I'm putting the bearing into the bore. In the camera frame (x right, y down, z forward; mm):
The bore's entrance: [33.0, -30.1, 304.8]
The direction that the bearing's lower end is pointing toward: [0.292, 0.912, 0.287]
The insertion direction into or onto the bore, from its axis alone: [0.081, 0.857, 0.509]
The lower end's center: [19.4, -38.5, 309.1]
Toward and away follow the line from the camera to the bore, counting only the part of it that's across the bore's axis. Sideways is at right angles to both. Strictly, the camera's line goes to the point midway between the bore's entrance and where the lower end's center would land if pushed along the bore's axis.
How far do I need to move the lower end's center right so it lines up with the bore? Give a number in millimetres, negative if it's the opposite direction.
13.6
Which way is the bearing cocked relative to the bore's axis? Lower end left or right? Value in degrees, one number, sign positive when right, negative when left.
13
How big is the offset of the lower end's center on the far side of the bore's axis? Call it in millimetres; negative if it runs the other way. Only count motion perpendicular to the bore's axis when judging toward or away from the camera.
7.2
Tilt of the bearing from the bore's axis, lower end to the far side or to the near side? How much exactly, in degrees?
Near side, 12°
